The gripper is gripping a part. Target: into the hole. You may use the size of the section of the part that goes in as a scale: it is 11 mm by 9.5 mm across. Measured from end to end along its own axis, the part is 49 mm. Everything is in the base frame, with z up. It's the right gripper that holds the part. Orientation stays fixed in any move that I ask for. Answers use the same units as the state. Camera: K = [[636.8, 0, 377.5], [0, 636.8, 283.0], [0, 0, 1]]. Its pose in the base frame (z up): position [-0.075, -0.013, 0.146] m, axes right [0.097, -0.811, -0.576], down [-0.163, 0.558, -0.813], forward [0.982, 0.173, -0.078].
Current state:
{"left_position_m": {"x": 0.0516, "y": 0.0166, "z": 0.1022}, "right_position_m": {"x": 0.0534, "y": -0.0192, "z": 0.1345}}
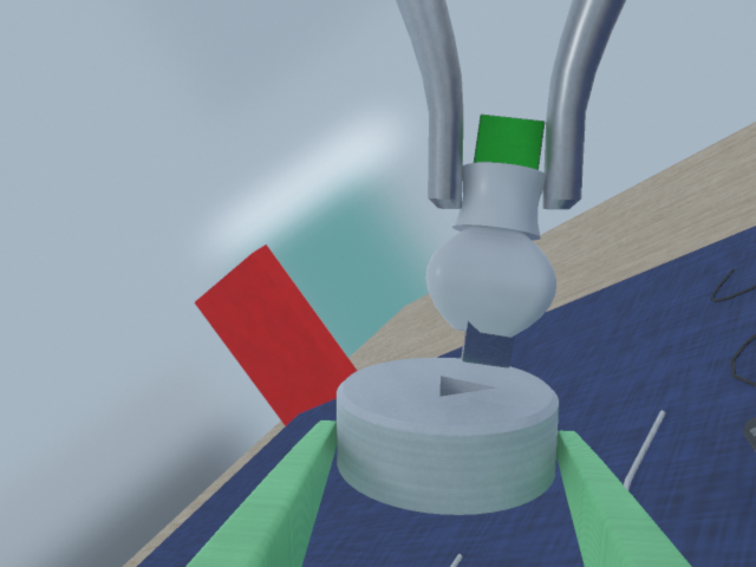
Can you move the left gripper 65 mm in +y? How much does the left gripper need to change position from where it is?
{"x": 0.0000, "y": 0.0650, "z": 0.0000}
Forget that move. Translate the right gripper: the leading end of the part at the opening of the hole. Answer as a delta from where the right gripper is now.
{"x": 0.0060, "y": 0.0066, "z": -0.0036}
